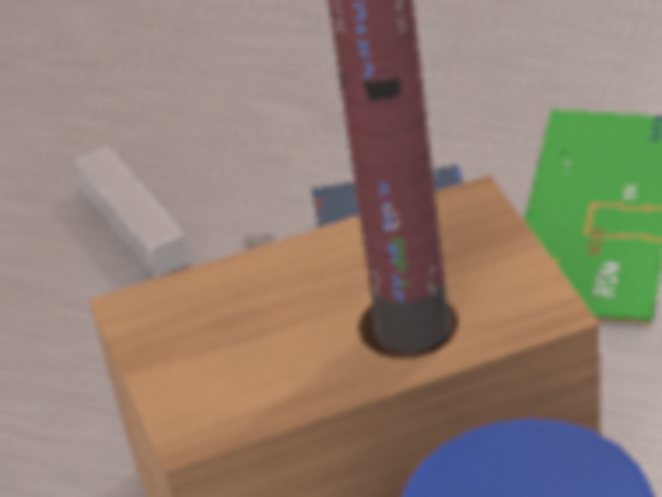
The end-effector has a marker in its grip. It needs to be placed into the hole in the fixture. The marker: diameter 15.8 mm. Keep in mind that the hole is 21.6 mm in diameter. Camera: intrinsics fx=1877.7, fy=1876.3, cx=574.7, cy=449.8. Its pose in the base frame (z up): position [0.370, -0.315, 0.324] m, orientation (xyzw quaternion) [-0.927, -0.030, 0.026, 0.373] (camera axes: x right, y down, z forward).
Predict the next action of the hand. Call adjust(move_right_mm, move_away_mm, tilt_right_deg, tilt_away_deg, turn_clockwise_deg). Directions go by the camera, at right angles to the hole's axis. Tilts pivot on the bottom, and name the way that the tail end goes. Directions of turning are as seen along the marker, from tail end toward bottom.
adjust(-0.9, 3.5, 0, -4, 0)
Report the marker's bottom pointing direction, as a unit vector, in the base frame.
[0.02, -0.07, -1.00]
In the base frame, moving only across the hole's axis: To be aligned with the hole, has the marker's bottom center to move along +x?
no
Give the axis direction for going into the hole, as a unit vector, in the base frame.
[0.00, 0.00, -1.00]
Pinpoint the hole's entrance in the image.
(408, 324)
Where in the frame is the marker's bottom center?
(413, 332)
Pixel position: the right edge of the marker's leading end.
(445, 328)
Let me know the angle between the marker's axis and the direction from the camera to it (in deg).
52.1
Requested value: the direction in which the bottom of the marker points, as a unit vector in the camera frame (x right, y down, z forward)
[0.04, 0.74, 0.67]
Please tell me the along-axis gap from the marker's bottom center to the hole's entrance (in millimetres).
1
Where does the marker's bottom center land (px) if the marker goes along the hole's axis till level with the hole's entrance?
(413, 334)
